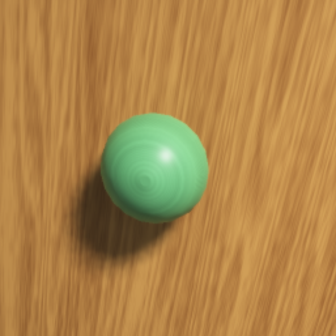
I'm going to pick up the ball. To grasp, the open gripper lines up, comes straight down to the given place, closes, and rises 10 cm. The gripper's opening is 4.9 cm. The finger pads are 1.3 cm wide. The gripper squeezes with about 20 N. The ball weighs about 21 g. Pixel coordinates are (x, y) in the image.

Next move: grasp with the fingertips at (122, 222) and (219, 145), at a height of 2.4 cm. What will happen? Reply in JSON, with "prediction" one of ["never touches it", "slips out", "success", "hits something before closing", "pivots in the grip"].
{"prediction": "success"}
